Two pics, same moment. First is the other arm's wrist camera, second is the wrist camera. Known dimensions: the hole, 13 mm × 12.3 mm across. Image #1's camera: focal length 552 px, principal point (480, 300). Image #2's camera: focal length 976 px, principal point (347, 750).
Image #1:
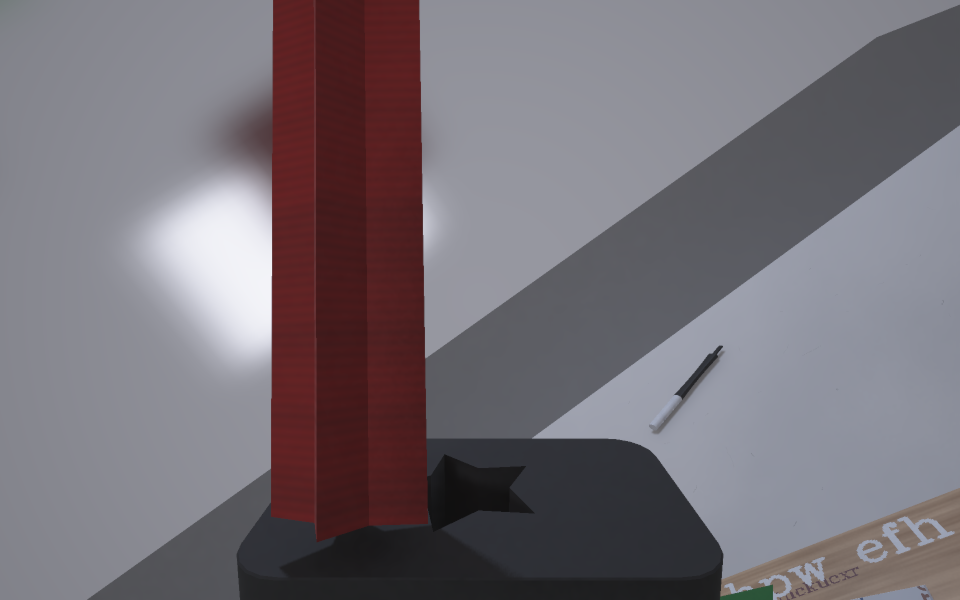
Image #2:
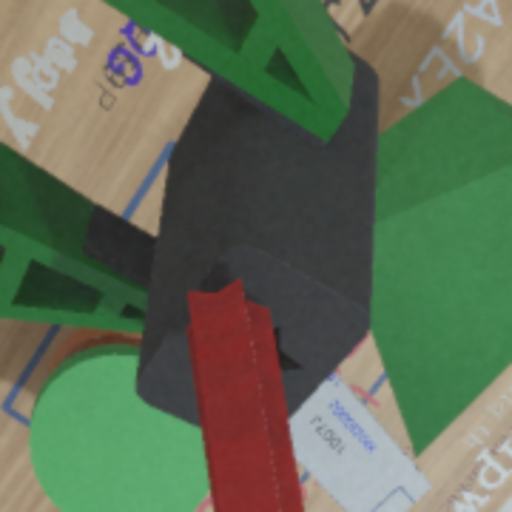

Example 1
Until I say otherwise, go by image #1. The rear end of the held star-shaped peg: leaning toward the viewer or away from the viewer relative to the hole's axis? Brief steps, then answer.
If it were straight, the held star-shaped peg would be seen about 61° from end-on
It's seen about 74° from end-on
Its rear end leans 74 - 61 = 13° away from the viewer, so its tip points toward the viewer
So: away
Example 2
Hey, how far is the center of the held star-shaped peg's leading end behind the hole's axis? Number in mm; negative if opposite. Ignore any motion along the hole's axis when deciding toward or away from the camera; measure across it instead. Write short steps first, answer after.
Image #1: tip at (358, 511), hole at (464, 487)
Image #2: tip at (223, 310), hole at (255, 356)
Let g be the gap along the axis, d the offset away from image #1's camera, and s the offset to the right in image #1
s ≈ -8.0 mm
In image #1 it looks -1.5 mm out along the axis: 0.88 g + 0.47 d + 0.04 s = -1.5
In image #2 it looks -4.5 mm across the axis (right is positive): 0.95 d - 0.31 s = -4.5
Solving: g = 2.6 mm, d = -7.3 mm
So: -7.3
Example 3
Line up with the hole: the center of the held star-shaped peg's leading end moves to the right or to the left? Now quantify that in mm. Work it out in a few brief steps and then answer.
Tip at (358, 511), hole at (464, 487)
Gap along the axis ≈ 2.6 mm
Pushed straight in, it lands at (359, 546)
Its miss has a component of 105.2 px to the left
Scale that way ≈ 13.18 px/mm
Offset = 105.2 / 13.18 = 8.0 mm
So: right, 8.0 mm
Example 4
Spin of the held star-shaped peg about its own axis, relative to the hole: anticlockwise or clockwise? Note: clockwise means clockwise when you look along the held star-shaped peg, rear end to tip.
anticlockwise
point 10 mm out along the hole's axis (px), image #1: (464, 372)
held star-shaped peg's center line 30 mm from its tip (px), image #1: (355, 87)
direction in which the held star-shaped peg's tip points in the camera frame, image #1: [0.02, 1.00, -0.07]
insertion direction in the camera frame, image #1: [0.00, 0.99, 0.16]
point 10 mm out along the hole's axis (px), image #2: (250, 415)
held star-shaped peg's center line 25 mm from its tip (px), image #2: (252, 484)
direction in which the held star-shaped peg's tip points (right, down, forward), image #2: [-0.17, -0.95, 0.26]
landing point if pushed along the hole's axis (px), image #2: (225, 294)
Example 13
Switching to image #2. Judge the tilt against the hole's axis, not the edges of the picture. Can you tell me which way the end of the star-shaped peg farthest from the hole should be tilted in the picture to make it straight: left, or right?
Left
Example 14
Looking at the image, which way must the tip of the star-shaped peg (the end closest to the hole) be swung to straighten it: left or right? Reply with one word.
right
